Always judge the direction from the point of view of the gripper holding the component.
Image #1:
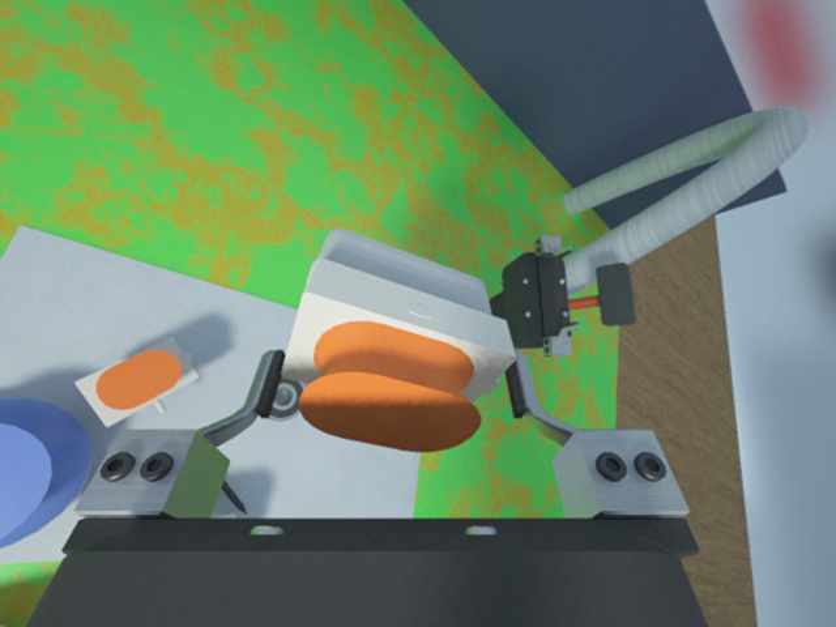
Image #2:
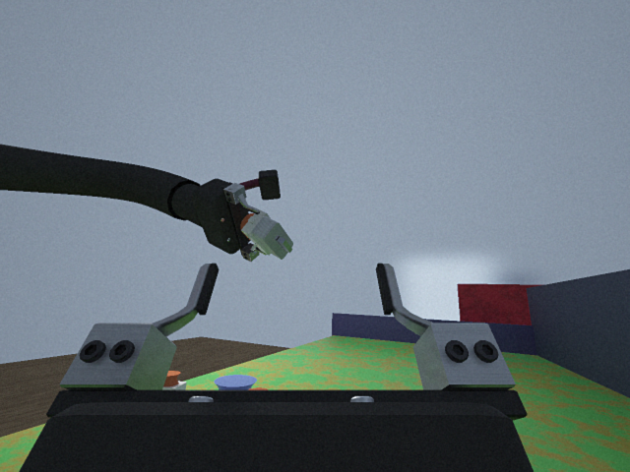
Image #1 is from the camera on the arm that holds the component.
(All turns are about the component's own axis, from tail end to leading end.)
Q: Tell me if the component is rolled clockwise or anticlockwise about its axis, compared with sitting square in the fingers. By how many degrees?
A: Clockwise, 23°
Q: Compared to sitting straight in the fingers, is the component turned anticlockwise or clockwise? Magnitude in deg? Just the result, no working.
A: Clockwise, 23°
